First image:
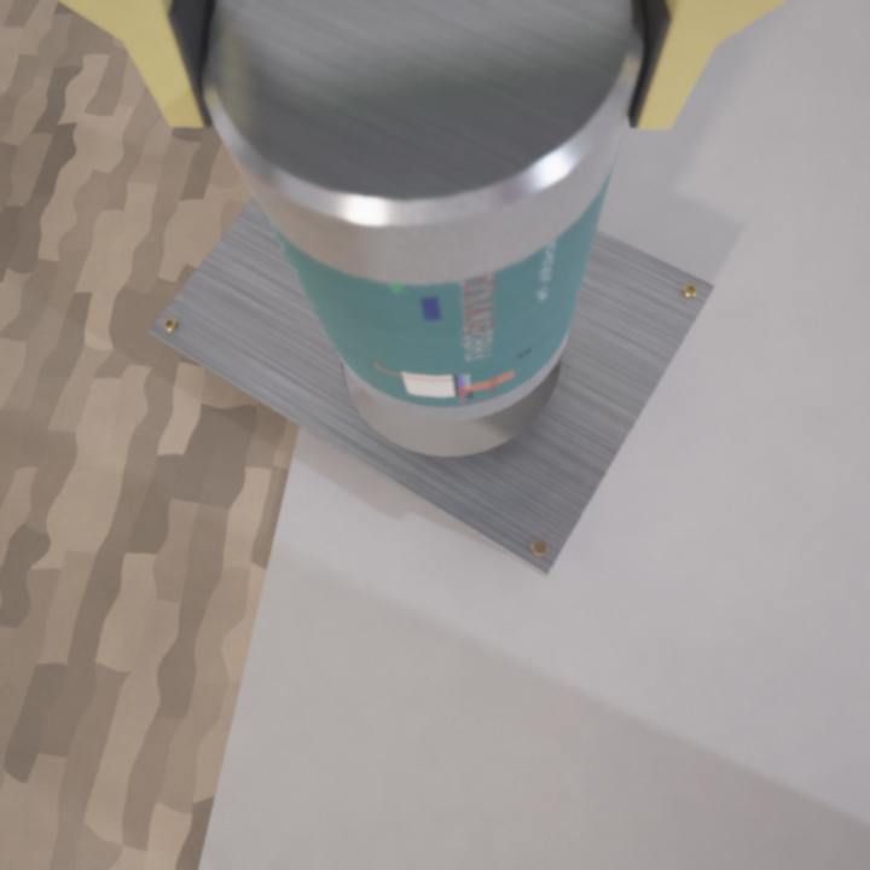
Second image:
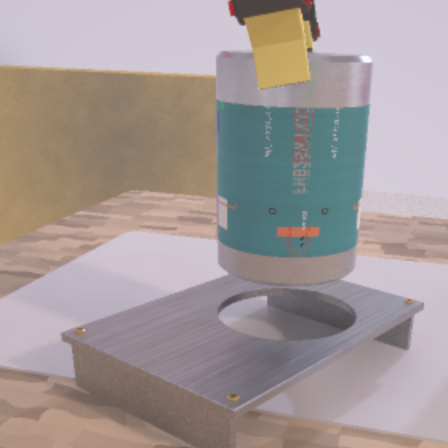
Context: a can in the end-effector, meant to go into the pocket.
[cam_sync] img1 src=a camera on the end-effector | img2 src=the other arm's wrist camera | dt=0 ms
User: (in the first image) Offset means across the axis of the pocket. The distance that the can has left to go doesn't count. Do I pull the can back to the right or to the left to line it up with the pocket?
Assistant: left
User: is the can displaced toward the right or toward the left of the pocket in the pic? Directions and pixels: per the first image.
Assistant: toward the right
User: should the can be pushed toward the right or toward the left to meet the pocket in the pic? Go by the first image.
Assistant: toward the left
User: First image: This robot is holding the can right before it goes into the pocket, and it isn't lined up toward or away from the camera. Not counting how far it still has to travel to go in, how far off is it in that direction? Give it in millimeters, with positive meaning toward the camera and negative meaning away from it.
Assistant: -1.1 mm
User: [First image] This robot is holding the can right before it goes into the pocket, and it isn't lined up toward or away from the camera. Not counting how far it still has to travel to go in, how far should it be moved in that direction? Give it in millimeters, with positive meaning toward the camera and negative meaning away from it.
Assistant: +1.1 mm
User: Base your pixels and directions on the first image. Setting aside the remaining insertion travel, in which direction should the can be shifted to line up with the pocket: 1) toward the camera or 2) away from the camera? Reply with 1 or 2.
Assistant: 1
